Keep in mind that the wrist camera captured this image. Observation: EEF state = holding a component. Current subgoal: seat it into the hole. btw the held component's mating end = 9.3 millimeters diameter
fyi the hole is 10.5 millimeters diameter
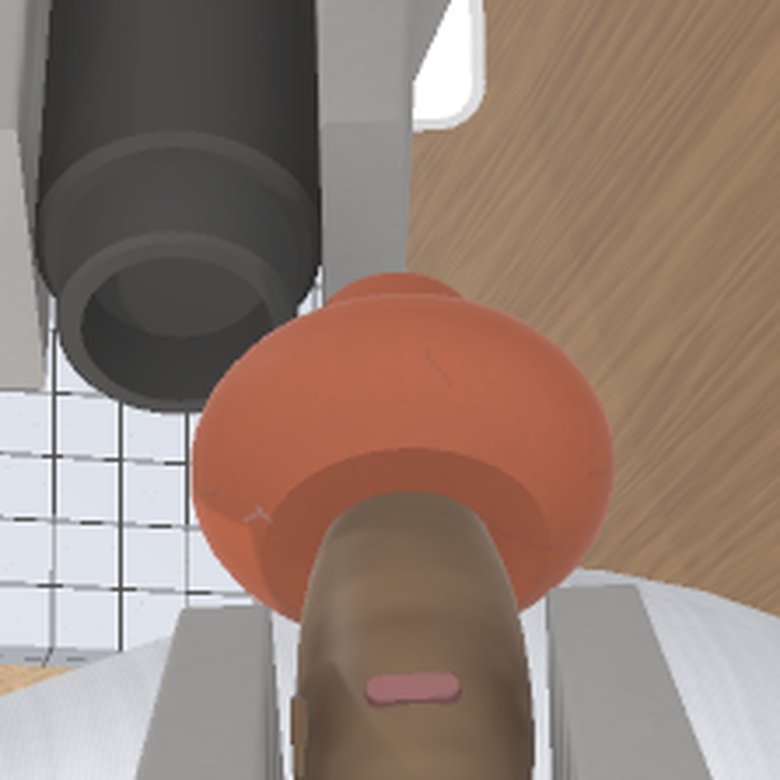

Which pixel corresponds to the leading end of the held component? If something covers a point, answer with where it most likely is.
(395, 333)
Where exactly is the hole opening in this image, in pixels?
(177, 331)
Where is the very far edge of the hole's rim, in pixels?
(181, 401)
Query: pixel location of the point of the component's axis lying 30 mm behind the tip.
(417, 774)
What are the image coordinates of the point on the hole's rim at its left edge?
(81, 332)
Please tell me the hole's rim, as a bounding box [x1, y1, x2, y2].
[81, 257, 272, 401]
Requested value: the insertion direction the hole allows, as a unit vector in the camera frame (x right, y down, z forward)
[-0.03, -0.75, 0.66]
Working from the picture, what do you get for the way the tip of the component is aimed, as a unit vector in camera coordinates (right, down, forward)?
[-0.02, -0.77, 0.63]
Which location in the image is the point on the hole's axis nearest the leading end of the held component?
(176, 356)
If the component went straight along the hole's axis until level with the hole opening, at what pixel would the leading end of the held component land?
(393, 307)
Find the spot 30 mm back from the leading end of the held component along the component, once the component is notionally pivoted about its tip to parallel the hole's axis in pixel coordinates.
(418, 762)
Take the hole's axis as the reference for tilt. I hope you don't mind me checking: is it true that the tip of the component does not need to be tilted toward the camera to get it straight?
Yes
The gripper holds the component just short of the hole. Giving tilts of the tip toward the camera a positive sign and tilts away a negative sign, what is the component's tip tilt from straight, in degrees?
+1.8°
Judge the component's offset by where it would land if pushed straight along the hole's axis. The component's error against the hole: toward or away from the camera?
Toward
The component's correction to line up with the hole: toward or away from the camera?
Away
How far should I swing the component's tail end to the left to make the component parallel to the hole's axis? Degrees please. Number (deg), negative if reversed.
0.0
